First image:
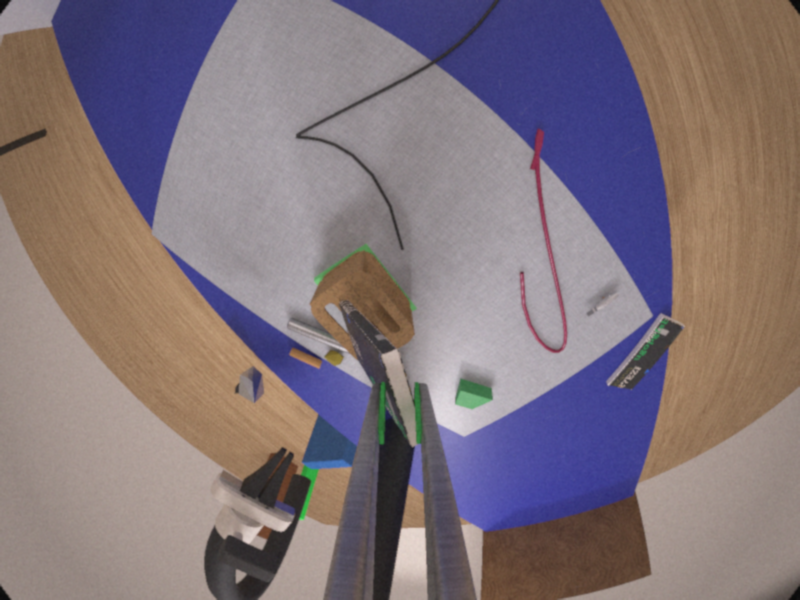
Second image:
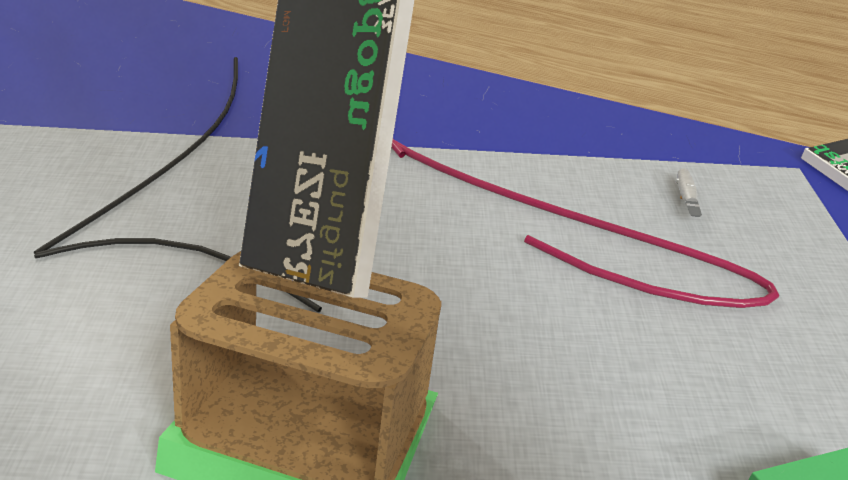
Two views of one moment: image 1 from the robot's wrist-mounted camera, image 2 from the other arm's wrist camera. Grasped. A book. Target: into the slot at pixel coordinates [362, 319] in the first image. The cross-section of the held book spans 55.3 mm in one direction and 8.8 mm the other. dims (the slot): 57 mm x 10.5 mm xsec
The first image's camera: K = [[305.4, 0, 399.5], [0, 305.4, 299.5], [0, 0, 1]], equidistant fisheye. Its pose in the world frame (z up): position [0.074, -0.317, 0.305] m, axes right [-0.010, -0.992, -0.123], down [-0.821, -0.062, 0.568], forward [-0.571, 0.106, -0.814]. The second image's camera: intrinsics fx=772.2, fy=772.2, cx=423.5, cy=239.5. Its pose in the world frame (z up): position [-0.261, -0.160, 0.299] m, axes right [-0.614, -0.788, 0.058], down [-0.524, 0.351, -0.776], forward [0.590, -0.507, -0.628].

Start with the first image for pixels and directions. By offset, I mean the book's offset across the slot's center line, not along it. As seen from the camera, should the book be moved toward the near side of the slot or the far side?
near
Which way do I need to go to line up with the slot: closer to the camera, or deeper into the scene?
Closer to the camera.
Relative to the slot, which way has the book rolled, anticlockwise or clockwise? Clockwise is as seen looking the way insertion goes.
clockwise
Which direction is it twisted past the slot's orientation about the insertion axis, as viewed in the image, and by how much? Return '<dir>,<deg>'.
clockwise,23
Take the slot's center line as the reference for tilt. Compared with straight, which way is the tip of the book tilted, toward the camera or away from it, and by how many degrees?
Away from the camera, 21°
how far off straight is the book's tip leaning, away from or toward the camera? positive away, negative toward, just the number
+21°
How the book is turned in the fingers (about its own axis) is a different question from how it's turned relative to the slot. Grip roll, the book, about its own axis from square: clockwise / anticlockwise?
anticlockwise
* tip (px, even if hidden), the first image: (353, 331)
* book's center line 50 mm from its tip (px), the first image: (367, 351)
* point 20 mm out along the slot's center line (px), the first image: (361, 332)
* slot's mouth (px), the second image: (310, 302)
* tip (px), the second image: (298, 280)
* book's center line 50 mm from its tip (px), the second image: (321, 133)
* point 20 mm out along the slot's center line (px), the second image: (313, 253)
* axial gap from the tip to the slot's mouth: 13.0 mm
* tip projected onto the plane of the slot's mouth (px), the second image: (297, 312)
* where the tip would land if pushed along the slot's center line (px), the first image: (354, 322)
